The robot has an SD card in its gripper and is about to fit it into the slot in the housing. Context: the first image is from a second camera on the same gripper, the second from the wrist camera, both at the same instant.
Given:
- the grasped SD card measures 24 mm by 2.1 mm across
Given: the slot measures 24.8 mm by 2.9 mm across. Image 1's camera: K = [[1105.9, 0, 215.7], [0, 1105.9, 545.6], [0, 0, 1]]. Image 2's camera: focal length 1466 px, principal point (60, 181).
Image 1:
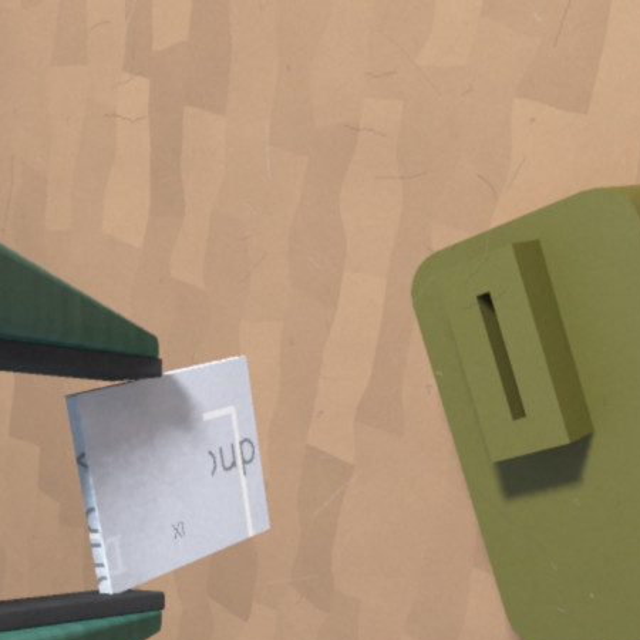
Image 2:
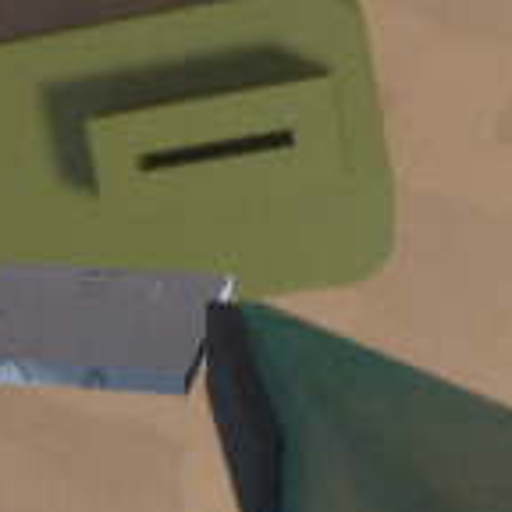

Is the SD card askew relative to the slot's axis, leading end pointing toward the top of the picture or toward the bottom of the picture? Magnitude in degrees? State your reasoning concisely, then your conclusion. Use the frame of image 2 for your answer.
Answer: Leading end at (114, 277)
30 mm back along its center line: (49, 366)
If it were straight, that would be at (49, 366)
The difference has a component of 0.6 px toward the bottom of the picture
At about 11.4 px/mm, that's 0.6 / 11.4 = 0.1 mm
Its back end leans asin(0.1 / 30) = 0° that way
Final answer: 0 degrees
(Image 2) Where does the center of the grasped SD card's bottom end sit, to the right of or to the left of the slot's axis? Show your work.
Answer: Leading end at (114, 277), slot at (214, 150)
Gap along the axis ≈ 78.7 mm
Pushed straight in, it lands at (208, 152)
Its miss has a component of 6.4 px left
Scale that way ≈ 6.44 px/mm
Offset = 6.4 / 6.44 = 1.0 mm
Final answer: Left
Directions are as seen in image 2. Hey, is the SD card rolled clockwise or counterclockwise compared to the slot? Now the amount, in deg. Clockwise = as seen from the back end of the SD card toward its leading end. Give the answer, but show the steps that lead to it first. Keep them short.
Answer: Across its leading end, its midline runs from (2, 271) to (230, 284)
Matched to the slot, that would run from (5, 294) to (228, 260)
So it's rolled about 12° clockwise
Final answer: Clockwise, 12 degrees
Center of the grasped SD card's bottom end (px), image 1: (253, 443)
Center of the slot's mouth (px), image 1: (501, 356)
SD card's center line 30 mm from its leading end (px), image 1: (99, 493)
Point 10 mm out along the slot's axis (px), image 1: (477, 364)
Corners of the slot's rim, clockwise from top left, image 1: (476, 296), (489, 291), (526, 417), (513, 421)
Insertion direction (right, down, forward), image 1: [0.63, -0.27, 0.73]
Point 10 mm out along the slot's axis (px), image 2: (206, 161)
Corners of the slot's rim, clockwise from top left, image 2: (135, 155), (292, 127), (295, 146), (138, 173)
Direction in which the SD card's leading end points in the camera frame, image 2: [0.22, -0.19, 0.96]
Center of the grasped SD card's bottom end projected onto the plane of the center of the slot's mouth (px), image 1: (503, 361)
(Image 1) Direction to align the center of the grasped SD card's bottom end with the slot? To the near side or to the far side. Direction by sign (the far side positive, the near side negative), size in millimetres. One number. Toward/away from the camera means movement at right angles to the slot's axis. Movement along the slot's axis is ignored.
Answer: 0.0
